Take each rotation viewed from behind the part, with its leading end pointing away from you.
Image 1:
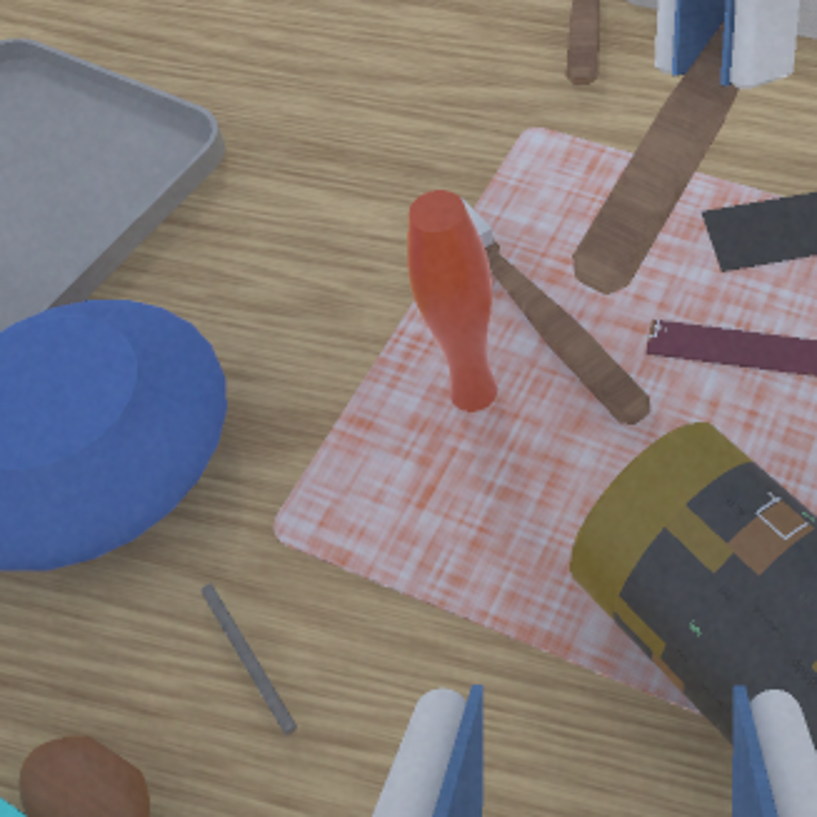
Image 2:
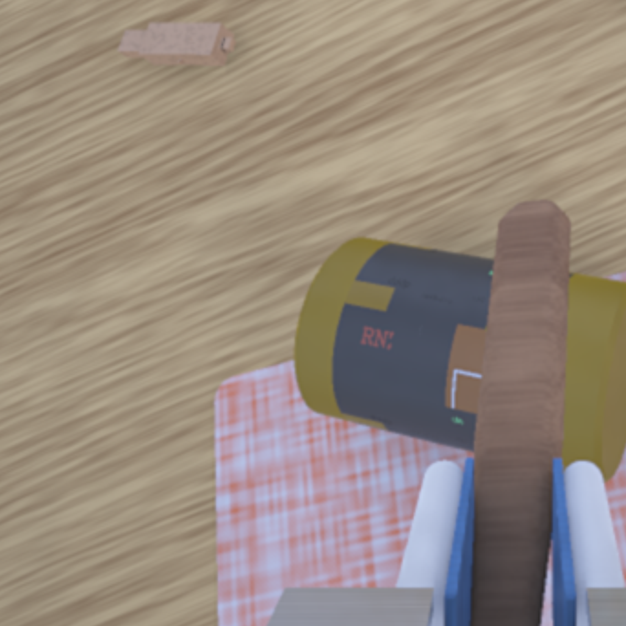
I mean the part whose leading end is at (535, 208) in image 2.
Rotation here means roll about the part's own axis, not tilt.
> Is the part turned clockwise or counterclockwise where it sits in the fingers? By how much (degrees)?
counterclockwise, 15°
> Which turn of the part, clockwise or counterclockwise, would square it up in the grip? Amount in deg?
clockwise, 15°
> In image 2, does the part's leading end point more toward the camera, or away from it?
away
